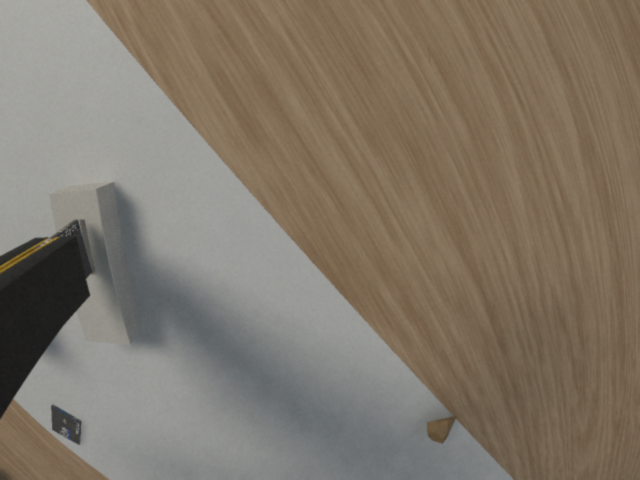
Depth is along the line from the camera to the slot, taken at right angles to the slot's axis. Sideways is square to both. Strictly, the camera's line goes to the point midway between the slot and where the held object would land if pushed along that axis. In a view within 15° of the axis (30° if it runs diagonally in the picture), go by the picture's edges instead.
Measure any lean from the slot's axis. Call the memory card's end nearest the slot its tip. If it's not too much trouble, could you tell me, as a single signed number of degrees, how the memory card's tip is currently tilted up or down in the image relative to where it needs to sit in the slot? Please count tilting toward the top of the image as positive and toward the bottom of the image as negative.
+5°

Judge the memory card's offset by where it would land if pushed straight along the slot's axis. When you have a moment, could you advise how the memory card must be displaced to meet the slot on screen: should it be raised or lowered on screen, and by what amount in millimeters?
Lowered, 1.4 mm

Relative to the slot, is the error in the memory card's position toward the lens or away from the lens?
Toward the lens

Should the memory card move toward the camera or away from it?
away

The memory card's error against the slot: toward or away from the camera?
Toward

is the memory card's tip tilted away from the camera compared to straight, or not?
no

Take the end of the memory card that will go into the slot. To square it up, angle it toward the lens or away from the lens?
Away from the lens
